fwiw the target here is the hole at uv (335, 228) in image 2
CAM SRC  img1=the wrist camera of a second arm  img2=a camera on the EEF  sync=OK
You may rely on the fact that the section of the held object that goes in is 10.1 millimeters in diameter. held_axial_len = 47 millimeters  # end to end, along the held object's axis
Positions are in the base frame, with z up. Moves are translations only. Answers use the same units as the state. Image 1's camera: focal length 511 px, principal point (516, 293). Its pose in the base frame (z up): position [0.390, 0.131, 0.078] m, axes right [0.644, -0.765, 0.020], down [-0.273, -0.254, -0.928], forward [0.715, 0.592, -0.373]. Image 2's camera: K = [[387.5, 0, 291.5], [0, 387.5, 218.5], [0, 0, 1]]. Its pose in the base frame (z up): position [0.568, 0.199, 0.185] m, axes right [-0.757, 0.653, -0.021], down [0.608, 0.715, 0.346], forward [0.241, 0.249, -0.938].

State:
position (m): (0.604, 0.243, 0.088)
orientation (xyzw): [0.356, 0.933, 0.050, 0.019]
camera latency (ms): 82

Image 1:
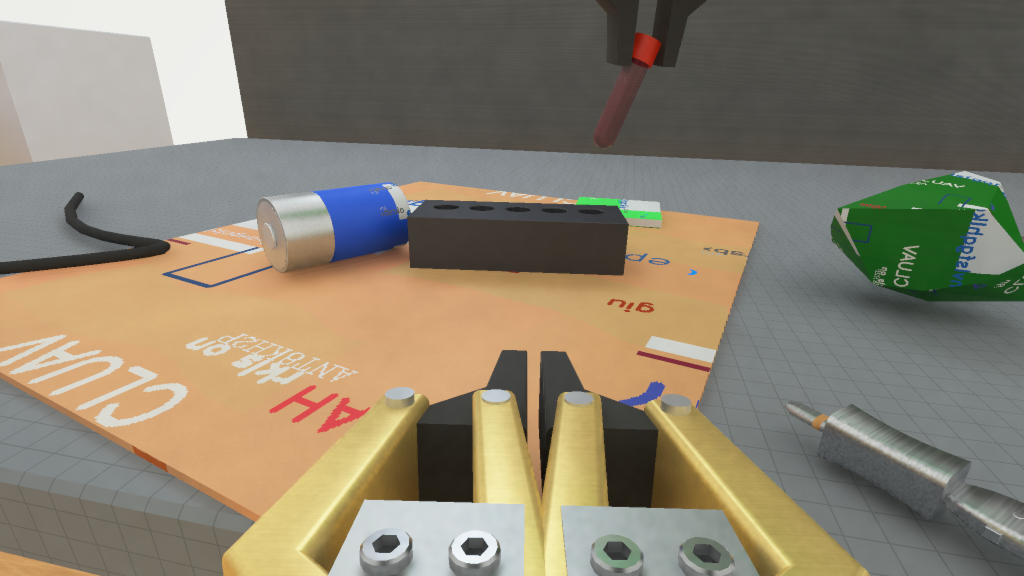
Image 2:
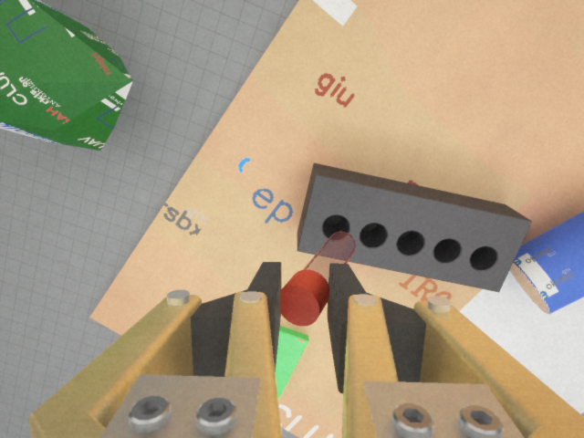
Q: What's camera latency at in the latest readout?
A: 82 ms
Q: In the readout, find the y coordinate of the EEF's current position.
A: 0.243 m
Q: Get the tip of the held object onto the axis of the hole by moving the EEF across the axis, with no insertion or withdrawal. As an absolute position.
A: (0.609, 0.248, 0.088)
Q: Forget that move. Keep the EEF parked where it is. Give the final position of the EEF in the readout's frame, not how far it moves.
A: (0.604, 0.243, 0.088)
